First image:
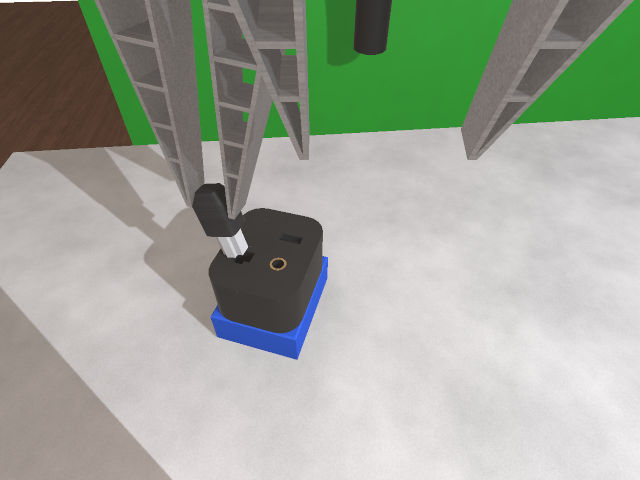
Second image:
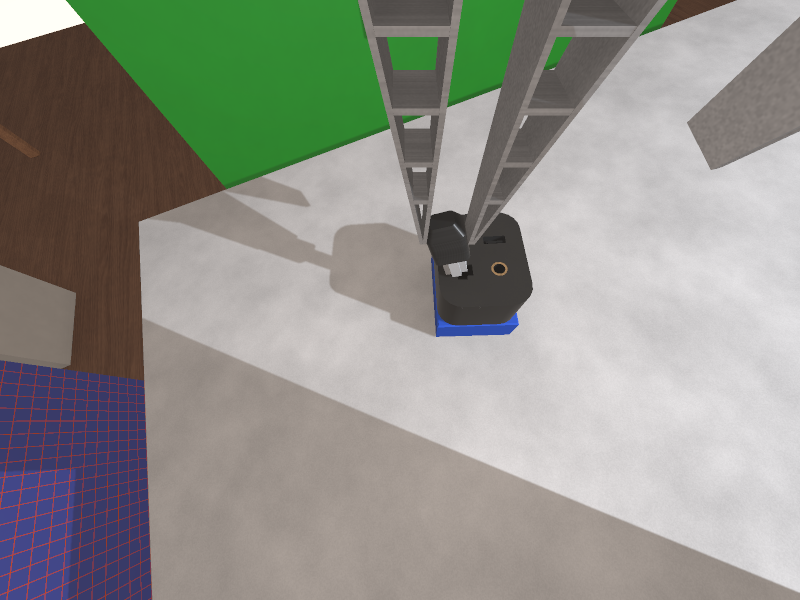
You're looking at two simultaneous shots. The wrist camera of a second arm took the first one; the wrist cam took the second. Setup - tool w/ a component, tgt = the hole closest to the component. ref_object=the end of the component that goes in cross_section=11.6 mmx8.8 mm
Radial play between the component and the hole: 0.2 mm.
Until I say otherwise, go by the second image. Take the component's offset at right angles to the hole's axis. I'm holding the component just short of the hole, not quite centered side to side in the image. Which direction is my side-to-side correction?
Rightward.
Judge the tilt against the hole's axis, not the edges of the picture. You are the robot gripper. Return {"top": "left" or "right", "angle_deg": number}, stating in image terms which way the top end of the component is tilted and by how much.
{"top": "left", "angle_deg": 15.4}
